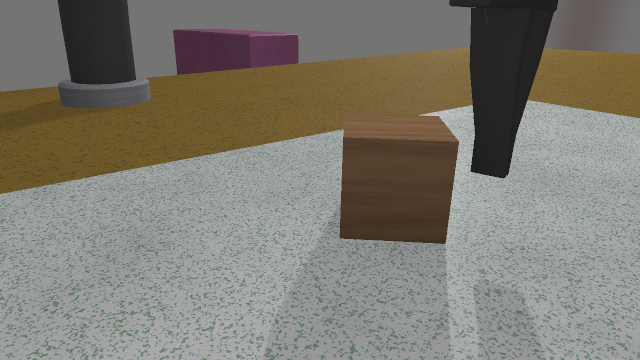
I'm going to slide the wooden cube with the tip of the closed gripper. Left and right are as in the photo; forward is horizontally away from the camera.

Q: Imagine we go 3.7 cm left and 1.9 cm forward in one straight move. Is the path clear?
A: No.
